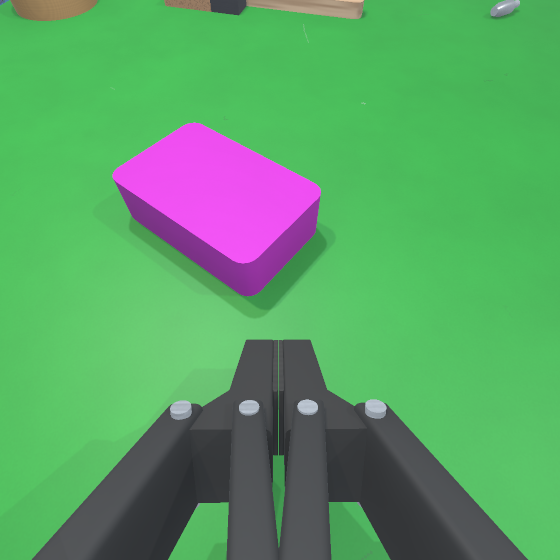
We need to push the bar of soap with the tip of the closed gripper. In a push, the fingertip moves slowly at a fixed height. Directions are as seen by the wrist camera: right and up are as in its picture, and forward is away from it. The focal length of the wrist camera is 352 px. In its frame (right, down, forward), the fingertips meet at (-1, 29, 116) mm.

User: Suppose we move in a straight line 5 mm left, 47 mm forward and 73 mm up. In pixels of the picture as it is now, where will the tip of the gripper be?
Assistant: (268, 186)

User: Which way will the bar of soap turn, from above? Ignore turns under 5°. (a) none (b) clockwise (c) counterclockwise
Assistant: c
